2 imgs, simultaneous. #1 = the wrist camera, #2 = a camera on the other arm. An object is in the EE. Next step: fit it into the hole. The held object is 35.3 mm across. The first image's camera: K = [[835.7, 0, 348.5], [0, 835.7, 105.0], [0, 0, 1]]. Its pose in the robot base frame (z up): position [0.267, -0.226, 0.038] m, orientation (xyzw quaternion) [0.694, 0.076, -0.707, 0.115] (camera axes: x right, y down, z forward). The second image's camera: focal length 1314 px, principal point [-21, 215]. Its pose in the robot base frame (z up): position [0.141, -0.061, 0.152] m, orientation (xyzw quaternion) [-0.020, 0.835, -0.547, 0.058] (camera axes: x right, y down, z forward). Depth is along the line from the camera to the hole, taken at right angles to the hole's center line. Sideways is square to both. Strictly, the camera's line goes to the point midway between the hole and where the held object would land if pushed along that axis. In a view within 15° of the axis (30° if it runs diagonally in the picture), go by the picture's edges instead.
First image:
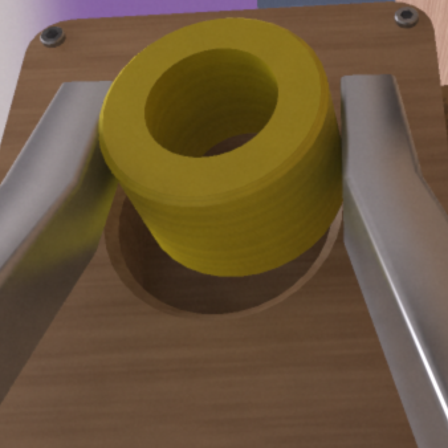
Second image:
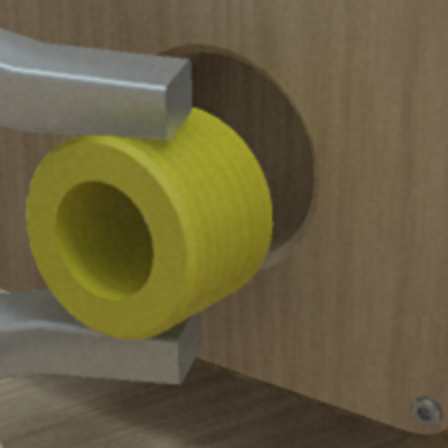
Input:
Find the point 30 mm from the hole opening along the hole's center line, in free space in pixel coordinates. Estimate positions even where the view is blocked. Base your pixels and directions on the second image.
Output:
[107, 218]
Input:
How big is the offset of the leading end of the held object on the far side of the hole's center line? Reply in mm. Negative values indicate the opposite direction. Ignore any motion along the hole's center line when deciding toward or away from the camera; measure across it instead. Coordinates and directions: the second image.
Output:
3.1
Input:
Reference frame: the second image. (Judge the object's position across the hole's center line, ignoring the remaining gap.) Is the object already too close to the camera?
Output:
No
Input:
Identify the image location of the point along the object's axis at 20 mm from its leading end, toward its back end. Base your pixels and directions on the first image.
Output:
[216, 113]
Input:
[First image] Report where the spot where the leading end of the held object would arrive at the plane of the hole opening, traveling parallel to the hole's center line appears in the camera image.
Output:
[252, 206]
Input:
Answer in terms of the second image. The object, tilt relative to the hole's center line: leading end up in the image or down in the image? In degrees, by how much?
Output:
down, 3°
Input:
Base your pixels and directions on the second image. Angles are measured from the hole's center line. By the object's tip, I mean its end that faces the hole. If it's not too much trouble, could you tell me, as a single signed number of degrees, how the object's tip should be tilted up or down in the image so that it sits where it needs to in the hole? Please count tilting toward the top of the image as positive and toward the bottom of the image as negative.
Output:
+3°
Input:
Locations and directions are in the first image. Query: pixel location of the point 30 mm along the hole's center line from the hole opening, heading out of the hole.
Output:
[189, 107]
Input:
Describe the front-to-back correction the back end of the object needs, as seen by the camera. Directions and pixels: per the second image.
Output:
Leaning away from the camera
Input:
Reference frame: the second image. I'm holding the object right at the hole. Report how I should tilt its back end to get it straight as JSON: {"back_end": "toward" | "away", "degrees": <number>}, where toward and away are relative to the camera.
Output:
{"back_end": "away", "degrees": 3}
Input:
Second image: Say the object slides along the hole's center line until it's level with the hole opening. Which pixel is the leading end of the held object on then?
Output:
[211, 187]
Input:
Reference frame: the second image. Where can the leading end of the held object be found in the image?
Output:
[184, 203]
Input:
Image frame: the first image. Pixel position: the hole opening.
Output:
[223, 207]
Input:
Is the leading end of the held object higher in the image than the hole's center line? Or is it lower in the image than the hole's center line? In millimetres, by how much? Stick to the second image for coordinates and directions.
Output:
lower, 4.1 mm
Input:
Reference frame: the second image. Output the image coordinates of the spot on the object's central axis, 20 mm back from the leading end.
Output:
[115, 235]
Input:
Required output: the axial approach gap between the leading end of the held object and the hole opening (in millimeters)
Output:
8.2 mm
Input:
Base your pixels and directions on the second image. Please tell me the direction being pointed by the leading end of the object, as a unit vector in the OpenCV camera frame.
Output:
[0.68, -0.27, 0.68]
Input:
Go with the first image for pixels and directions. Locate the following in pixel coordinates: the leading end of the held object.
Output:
[245, 181]
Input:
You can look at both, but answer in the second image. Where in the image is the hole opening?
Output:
[211, 161]
